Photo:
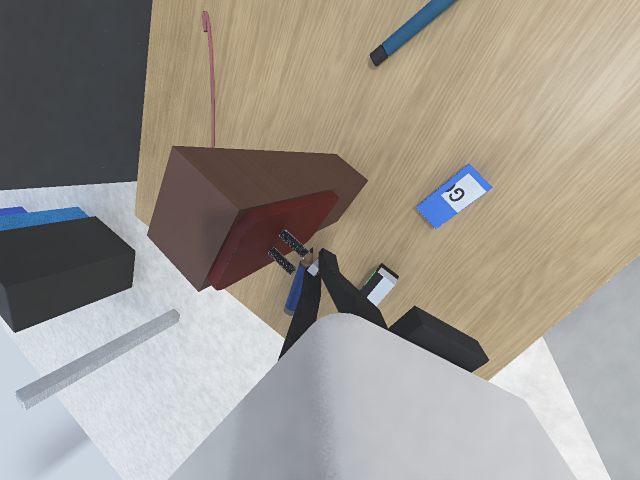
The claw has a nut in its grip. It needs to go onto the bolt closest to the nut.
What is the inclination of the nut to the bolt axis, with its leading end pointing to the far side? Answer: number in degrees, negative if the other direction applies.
0

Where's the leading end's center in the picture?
x=313, y=263

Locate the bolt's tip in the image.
x=306, y=255

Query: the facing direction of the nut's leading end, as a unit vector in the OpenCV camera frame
[-0.72, -0.67, 0.18]

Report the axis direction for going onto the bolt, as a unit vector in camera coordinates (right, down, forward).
[-0.72, -0.67, 0.18]

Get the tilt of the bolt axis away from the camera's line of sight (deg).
80 degrees

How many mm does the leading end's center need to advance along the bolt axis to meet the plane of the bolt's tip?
6.2 mm

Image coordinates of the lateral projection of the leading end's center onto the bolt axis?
x=314, y=263

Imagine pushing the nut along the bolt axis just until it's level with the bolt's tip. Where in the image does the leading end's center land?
x=305, y=256
